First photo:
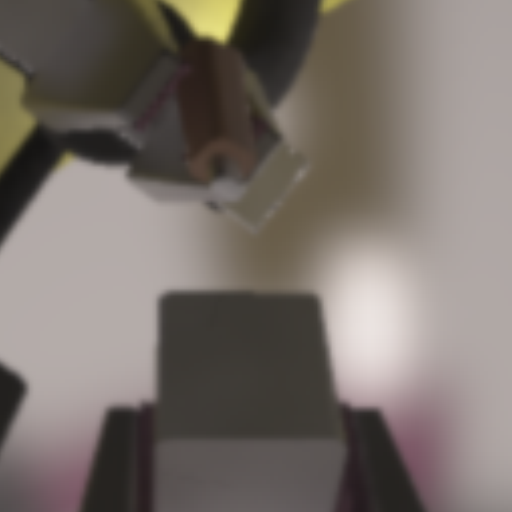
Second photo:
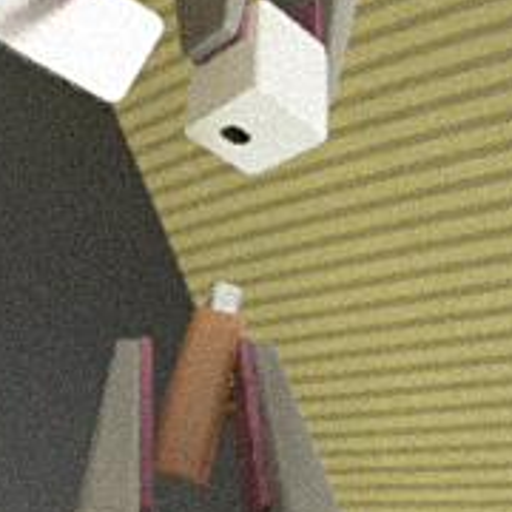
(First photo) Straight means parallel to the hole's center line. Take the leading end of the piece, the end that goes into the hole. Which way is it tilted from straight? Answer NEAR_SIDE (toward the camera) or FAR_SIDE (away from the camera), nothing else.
FAR_SIDE
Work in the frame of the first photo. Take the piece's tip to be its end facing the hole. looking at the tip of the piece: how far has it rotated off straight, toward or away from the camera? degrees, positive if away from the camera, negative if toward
+9°
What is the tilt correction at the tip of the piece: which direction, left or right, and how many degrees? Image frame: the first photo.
Left, 3°
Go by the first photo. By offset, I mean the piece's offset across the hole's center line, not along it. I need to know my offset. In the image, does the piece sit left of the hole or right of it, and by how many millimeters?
Right of it, 2 mm
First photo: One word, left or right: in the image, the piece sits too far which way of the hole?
right
